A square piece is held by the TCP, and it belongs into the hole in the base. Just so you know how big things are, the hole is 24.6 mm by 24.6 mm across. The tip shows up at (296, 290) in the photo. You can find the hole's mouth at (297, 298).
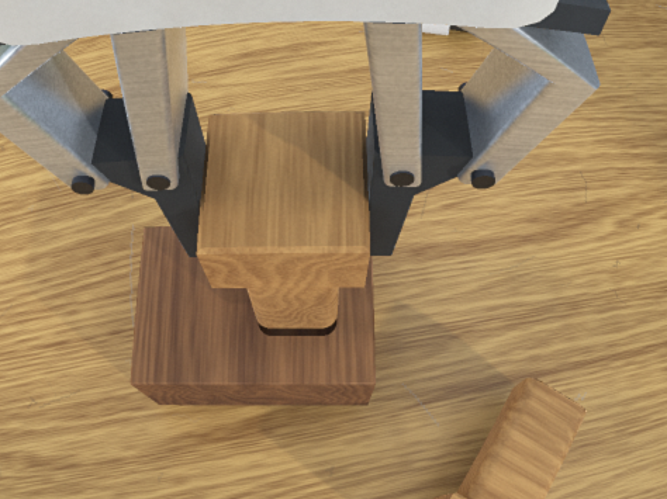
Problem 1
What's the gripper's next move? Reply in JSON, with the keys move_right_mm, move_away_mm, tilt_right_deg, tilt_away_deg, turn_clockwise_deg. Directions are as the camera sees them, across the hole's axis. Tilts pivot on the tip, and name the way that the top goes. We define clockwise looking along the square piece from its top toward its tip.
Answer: {"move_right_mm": 0.0, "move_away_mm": 0.0, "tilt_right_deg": 0, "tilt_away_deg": 0, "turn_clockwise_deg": 0}
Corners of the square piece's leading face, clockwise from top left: (260, 255), (334, 255), (335, 326), (257, 327)
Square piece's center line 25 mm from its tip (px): (293, 257)
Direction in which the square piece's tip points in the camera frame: [0.00, 0.24, 0.97]
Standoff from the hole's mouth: 7 mm
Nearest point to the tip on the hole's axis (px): (296, 290)
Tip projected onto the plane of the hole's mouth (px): (297, 298)
